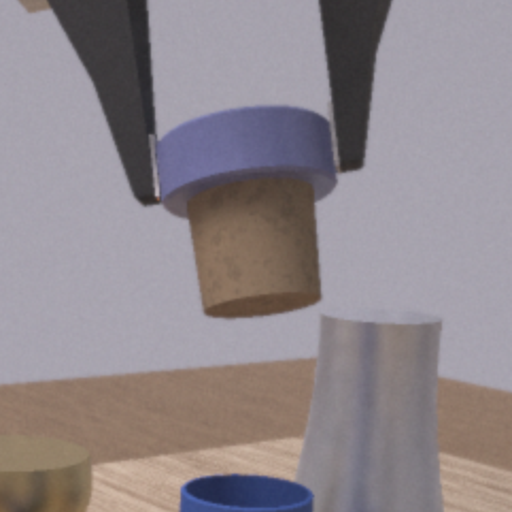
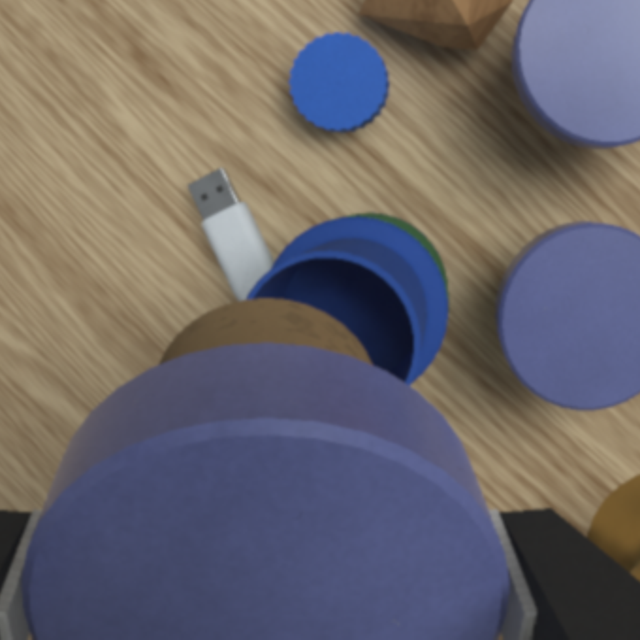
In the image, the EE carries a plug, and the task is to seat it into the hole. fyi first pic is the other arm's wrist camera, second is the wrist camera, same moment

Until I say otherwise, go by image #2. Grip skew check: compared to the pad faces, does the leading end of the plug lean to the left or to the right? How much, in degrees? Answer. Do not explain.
0 degrees
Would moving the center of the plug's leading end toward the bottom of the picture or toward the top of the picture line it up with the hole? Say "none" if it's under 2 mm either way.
none
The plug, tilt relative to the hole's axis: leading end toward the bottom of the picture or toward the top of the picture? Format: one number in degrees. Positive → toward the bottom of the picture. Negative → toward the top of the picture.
-16
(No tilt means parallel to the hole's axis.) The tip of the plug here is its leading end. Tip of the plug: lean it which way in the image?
Right
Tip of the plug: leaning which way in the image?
Left
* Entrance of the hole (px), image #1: x=247, y=490
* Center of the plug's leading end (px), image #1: x=262, y=305
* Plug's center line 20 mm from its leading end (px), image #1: x=253, y=230
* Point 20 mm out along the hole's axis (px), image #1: x=251, y=418
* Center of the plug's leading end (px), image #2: x=265, y=401
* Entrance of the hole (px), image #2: x=326, y=344
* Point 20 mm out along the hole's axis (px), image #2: x=309, y=364
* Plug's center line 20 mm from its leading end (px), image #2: x=265, y=483
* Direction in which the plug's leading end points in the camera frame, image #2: [0.00, -0.20, 0.98]
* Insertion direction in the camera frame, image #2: [0.21, 0.07, 0.98]
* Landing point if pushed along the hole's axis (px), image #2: x=319, y=341
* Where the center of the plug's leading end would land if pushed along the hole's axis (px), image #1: x=252, y=491
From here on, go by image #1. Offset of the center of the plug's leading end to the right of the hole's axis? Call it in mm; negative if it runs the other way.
1.3
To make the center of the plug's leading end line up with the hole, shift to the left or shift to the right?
Left
